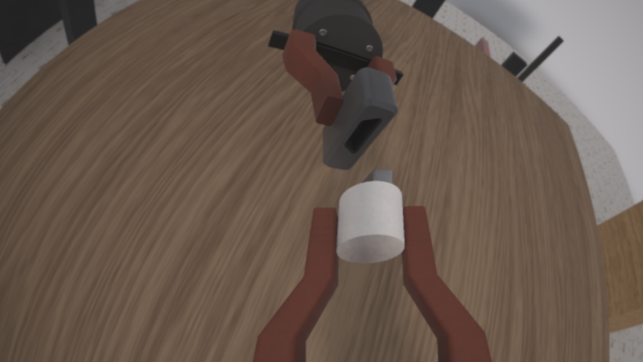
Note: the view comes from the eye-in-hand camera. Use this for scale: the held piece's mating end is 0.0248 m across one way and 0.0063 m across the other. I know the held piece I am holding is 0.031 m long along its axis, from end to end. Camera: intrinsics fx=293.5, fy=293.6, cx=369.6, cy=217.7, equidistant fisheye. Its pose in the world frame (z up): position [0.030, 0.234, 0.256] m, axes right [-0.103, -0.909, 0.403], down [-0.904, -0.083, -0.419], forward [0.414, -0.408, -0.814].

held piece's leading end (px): (370, 182)
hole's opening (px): (360, 135)
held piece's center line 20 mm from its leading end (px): (369, 224)
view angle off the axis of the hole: 50°
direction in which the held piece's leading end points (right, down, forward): [0.00, -0.88, 0.47]
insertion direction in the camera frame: [-0.09, -0.91, 0.40]
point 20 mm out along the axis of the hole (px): (364, 172)
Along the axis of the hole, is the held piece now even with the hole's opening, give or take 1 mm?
no
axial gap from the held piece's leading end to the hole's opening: 22.3 mm
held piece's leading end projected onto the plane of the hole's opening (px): (365, 140)
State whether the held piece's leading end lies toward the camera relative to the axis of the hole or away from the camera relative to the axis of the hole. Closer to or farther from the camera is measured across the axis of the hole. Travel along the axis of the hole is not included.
away
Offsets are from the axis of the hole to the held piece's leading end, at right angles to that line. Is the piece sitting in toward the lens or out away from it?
out
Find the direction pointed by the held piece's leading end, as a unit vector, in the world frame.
[0.99, -0.12, -0.01]
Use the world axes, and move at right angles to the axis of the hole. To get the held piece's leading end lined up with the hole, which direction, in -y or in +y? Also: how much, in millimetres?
3.7 mm +y
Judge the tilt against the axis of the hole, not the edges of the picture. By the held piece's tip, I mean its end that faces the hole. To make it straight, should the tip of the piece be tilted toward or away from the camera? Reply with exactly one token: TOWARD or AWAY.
TOWARD
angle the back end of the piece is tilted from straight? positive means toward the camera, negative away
+5°
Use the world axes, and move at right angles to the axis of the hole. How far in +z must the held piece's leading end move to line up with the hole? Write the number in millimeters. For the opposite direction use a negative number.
+2.8
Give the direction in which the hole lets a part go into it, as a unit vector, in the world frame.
[1.00, 0.00, 0.02]
